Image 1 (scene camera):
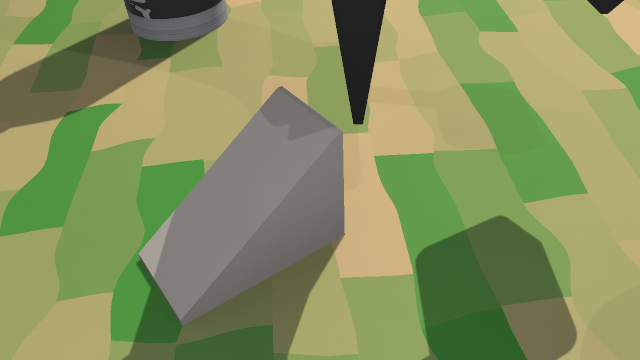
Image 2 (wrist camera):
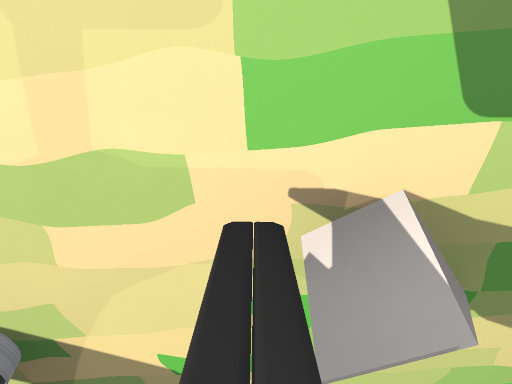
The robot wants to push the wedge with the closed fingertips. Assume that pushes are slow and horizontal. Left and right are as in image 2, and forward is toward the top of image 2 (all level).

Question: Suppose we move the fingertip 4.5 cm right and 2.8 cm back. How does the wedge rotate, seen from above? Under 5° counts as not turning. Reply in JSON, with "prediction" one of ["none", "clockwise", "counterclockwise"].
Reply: {"prediction": "clockwise"}

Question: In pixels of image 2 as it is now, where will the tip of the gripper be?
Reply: (399, 289)

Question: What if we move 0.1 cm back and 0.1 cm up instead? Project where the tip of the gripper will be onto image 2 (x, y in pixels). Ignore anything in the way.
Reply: (253, 233)
